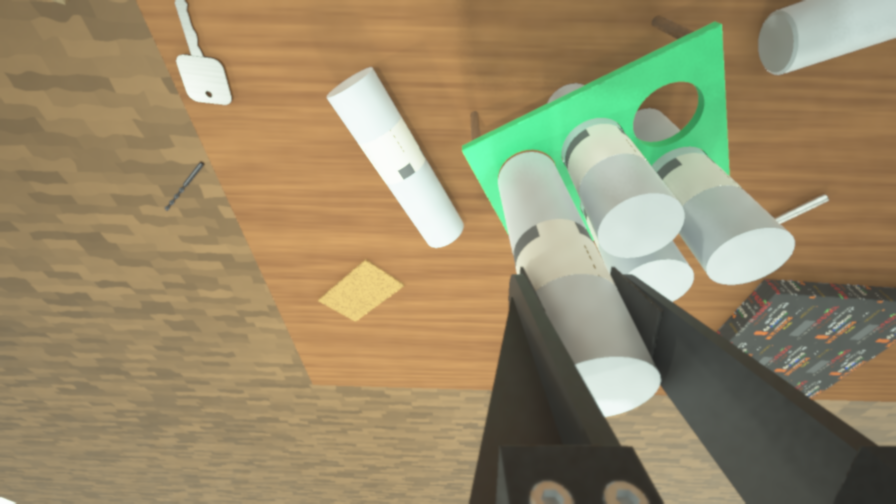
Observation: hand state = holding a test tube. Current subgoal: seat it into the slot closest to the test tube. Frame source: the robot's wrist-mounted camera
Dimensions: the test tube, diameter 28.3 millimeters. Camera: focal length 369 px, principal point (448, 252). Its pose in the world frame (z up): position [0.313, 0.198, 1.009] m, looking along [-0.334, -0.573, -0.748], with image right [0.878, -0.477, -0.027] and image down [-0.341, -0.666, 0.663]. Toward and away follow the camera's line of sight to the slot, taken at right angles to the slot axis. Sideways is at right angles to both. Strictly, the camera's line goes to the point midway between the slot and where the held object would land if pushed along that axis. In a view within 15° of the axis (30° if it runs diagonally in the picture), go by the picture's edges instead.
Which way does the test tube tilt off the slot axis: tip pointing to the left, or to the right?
Left
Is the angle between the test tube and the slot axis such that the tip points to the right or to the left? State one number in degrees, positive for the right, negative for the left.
-2
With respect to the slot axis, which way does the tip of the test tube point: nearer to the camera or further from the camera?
Further
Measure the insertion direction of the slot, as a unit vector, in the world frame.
[0.00, 0.00, -1.00]
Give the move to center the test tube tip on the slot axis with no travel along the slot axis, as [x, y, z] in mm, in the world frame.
[-0.1, -2.9, 0.0]
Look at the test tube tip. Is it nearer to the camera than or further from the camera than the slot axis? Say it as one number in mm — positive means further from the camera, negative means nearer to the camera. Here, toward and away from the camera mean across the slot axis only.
-2.9
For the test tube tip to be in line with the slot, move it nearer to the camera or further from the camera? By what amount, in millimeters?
Further, 2.9 mm
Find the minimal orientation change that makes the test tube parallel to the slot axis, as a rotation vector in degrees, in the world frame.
[1, -2, 0]
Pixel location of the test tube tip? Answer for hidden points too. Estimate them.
(527, 178)
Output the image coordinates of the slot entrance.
(527, 176)
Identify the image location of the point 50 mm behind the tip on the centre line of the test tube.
(549, 241)
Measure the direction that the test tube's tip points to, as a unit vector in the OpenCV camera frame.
[0.00, -0.63, 0.78]
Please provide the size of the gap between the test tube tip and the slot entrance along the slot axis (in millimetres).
6.5 mm
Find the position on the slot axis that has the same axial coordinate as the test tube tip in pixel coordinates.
(529, 183)
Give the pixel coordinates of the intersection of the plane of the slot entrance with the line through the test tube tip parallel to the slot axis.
(525, 172)
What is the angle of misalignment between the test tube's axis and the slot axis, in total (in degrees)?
3°
